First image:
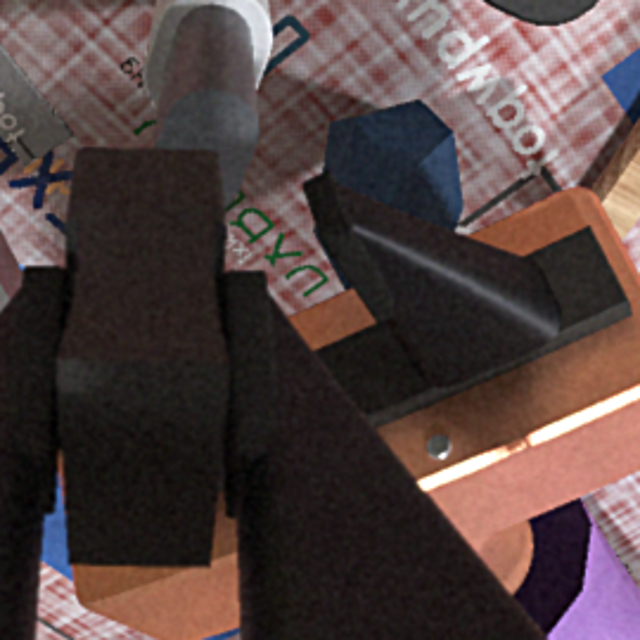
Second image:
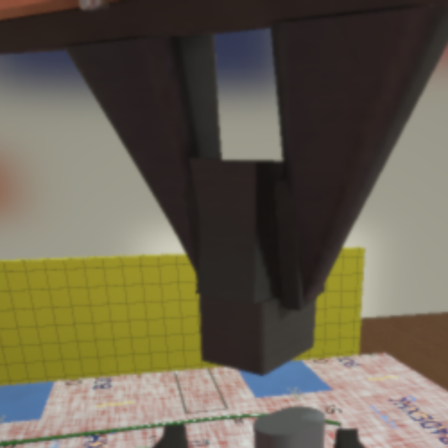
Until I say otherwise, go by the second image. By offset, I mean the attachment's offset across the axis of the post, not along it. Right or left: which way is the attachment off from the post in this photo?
It's off to the left.
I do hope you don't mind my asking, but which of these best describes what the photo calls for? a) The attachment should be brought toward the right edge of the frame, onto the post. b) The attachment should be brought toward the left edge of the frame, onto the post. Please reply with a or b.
a
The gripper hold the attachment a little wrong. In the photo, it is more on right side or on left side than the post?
Left side
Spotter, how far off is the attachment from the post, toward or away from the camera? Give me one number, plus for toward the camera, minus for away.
-1 mm
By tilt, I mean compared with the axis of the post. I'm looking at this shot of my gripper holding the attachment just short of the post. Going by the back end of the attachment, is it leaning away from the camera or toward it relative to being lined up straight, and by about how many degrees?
Toward the camera, 3°
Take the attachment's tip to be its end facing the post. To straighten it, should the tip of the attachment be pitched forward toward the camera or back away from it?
The tip should be pitched forward toward the camera.
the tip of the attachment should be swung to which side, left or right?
right
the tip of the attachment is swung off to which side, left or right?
left
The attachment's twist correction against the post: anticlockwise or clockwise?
The twist correction is clockwise.
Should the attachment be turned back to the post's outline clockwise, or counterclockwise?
clockwise
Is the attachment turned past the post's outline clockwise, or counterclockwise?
counterclockwise
